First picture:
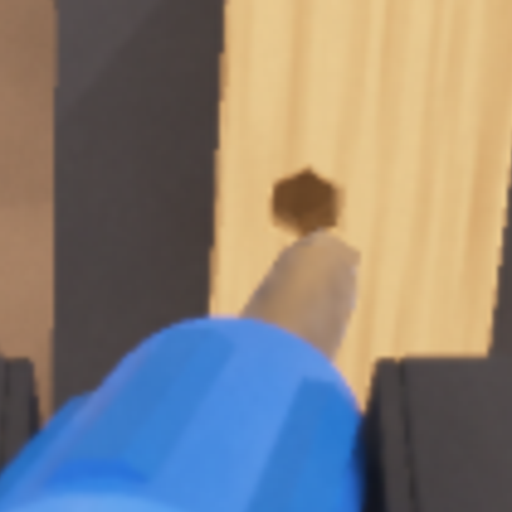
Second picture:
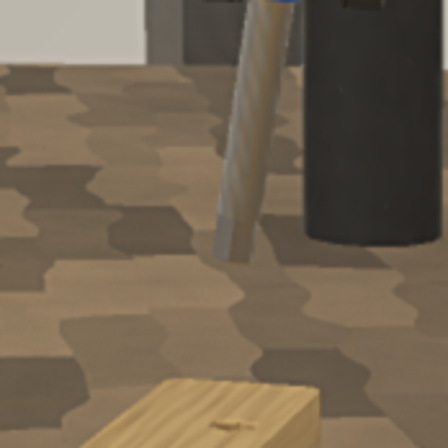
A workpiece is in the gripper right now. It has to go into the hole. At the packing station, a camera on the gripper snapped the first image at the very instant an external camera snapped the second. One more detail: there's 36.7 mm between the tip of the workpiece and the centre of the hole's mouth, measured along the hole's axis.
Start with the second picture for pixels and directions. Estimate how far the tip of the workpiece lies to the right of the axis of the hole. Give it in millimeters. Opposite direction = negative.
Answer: 0

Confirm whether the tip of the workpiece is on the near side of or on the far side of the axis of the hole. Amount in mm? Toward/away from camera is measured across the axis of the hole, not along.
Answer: 5 mm to the near side

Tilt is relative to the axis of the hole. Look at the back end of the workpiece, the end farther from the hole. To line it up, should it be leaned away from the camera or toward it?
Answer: Away

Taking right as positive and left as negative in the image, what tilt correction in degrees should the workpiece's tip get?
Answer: 9°

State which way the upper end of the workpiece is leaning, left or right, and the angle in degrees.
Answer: Right, 9 degrees
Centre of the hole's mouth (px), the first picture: [305, 208]
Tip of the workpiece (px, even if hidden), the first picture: [321, 270]
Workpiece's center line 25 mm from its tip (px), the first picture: [292, 327]
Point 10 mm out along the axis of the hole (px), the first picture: [311, 233]
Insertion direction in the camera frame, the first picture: [0.00, -0.37, 0.93]
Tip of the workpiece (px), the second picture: [232, 258]
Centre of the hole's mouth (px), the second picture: [233, 424]
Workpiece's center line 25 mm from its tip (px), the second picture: [249, 145]
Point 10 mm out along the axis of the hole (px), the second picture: [233, 378]
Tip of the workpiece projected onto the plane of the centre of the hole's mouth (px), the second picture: [235, 430]
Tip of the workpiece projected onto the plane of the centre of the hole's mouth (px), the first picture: [295, 171]
